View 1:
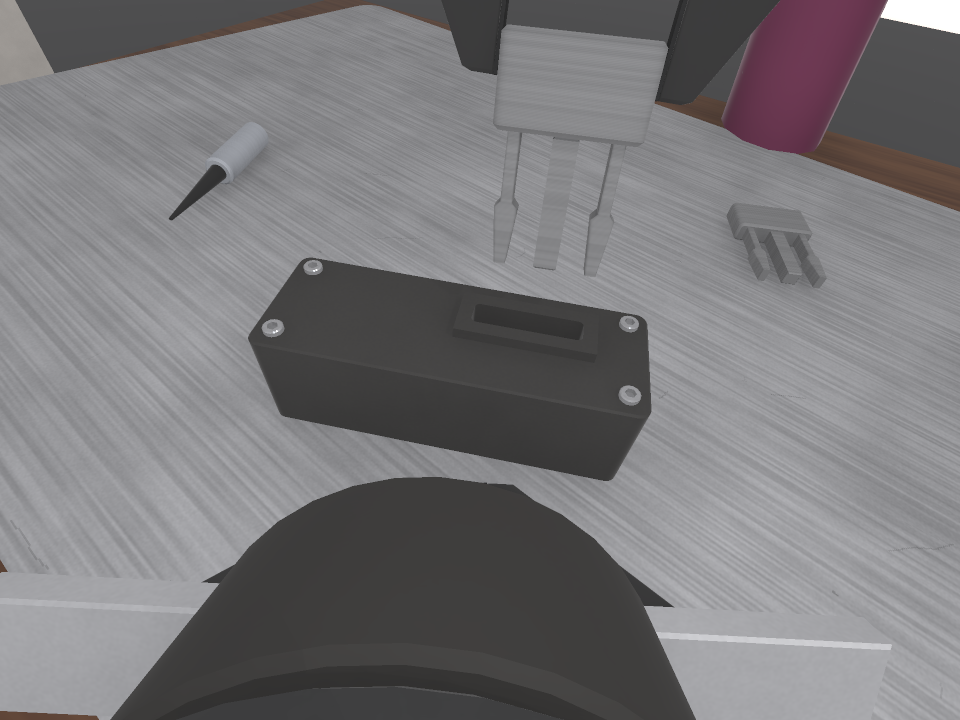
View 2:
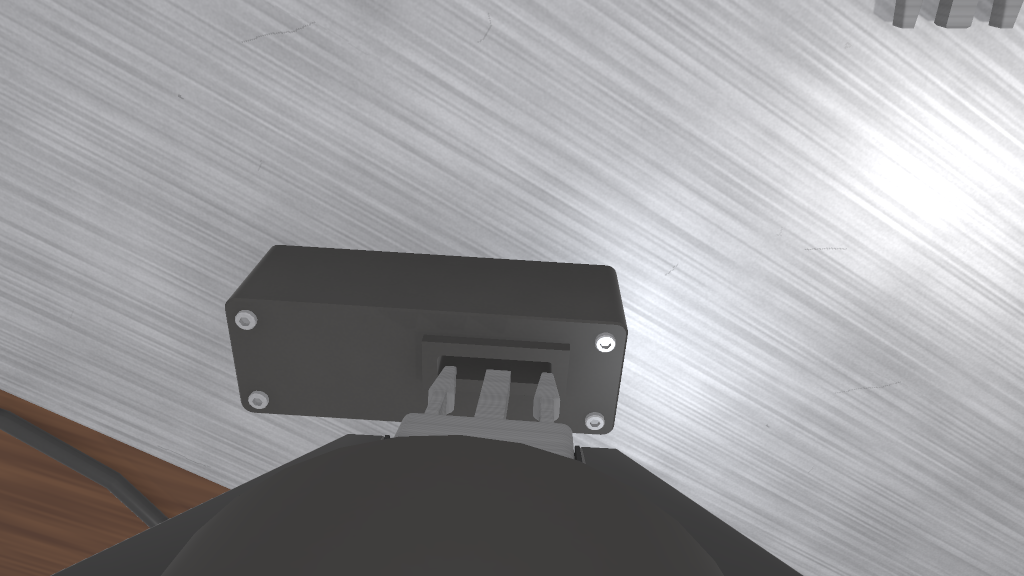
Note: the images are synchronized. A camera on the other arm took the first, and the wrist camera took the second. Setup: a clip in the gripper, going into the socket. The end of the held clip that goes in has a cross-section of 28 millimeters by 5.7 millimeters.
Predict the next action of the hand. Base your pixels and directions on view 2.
Tilt the clip's back end 2 degrees right and 15 degrees away from the camera, pivoting on its leading end. Move the clip 1.1 mm left and 6.7 mm away from the camera. Then push it straight in.

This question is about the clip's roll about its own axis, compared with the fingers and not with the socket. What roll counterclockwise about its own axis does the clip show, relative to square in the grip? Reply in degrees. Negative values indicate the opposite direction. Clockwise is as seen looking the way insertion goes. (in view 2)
0
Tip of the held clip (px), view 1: (544,265)
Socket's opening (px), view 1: (527,321)
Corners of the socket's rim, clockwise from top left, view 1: (475,303), (584,322), (582,341), (470,320)
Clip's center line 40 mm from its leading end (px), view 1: (576,80)
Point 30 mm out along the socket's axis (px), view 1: (547,221)
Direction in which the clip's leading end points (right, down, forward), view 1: [-0.09, 0.82, 0.56]
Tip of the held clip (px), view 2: (498,380)
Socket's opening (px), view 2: (494,370)
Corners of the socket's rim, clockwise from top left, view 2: (437,355), (553,362), (551,384), (437,377)
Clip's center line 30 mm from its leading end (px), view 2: (486,438)
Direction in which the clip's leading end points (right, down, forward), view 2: [0.04, -0.22, 0.97]
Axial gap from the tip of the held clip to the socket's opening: 13.5 mm
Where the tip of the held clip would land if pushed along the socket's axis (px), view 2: (501,348)
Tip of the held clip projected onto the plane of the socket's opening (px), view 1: (536,305)
